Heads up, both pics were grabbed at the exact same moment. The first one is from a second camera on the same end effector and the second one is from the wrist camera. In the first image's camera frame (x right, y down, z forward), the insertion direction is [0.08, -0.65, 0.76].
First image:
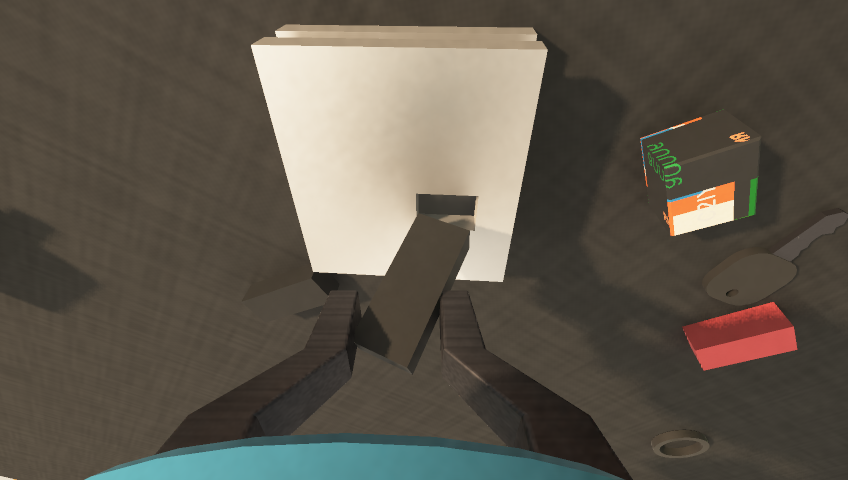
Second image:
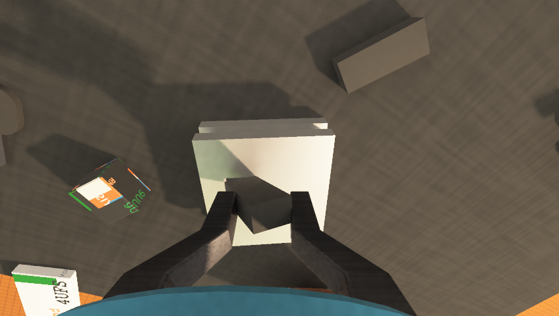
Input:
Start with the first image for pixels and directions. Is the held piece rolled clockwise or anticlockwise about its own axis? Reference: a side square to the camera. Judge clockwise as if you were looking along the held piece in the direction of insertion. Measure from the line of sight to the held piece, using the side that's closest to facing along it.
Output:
anticlockwise

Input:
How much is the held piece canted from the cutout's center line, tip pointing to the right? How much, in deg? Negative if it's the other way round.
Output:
21

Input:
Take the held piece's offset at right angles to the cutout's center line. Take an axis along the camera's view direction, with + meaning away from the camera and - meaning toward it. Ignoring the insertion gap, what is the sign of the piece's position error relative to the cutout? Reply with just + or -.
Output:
+

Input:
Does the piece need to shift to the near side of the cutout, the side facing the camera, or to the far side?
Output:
near

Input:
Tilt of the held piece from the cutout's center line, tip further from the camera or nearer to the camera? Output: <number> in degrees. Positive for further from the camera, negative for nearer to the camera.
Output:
-23

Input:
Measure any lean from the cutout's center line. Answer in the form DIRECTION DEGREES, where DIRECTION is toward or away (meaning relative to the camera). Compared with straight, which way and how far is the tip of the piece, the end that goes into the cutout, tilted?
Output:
toward 23
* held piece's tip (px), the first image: [444, 230]
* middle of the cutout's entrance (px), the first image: [446, 212]
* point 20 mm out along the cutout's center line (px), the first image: [443, 263]
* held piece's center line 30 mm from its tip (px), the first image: [393, 333]
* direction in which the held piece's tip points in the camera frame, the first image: [0.42, -0.82, 0.39]
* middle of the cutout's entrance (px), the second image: [242, 187]
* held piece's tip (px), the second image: [241, 188]
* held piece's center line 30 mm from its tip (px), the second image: [265, 208]
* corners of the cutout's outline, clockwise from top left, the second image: [223, 178], [258, 176], [259, 196], [225, 197]
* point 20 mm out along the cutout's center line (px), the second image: [239, 218]
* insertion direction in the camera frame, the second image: [-0.08, -0.52, 0.85]
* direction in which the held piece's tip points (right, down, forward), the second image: [-0.42, -0.11, 0.90]
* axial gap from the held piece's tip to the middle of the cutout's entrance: 4.5 mm
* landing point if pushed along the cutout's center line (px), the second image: [242, 182]
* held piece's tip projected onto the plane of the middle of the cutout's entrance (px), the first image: [445, 220]

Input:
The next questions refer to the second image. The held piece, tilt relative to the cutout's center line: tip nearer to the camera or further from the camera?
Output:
further

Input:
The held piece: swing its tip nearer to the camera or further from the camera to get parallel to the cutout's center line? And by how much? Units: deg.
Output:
nearer, 26 degrees
